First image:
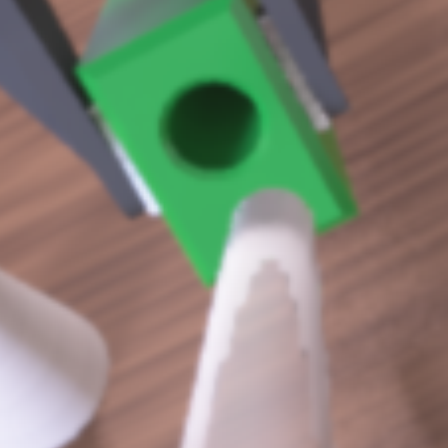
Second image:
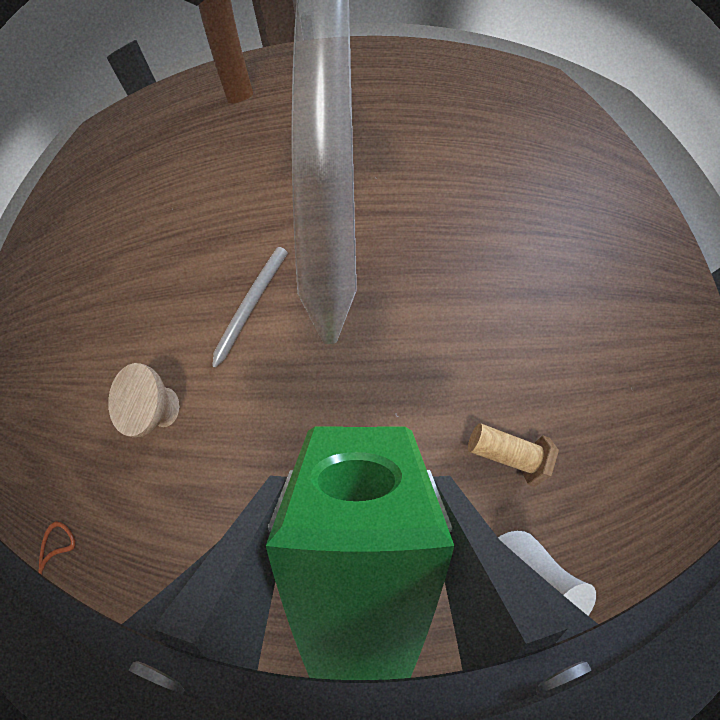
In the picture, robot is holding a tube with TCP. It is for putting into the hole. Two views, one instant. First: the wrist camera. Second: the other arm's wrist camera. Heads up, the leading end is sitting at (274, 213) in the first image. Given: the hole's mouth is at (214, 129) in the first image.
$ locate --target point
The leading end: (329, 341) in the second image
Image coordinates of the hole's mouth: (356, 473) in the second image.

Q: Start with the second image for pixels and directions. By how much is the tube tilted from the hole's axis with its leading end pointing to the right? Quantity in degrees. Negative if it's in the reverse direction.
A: 2

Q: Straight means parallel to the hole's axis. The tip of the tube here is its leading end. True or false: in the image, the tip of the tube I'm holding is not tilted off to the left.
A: True

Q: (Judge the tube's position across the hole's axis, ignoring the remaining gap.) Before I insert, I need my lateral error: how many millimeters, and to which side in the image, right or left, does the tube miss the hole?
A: 4 mm, left

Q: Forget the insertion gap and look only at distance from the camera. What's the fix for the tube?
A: Move it toward the camera.

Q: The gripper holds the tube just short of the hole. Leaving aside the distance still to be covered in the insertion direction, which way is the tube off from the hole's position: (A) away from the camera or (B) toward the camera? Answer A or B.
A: A

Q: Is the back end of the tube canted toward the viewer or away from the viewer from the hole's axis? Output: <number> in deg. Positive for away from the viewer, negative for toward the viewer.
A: -10

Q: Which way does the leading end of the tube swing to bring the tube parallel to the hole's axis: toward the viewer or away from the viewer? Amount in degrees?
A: Toward, 10°
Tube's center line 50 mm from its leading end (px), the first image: (266, 338)
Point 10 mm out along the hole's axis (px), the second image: (356, 421)
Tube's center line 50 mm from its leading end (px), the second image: (321, 66)
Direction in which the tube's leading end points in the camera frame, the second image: [0.03, 0.93, 0.37]
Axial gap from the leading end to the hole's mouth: 22 mm
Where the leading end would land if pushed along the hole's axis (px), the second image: (333, 453)
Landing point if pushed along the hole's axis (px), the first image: (267, 156)

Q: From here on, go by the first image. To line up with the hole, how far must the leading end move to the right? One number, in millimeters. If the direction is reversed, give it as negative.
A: -7

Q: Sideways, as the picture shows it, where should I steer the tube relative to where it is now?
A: Further left

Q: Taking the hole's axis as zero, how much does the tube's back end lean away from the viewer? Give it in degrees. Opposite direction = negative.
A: -10

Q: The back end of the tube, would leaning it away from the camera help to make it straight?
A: Yes
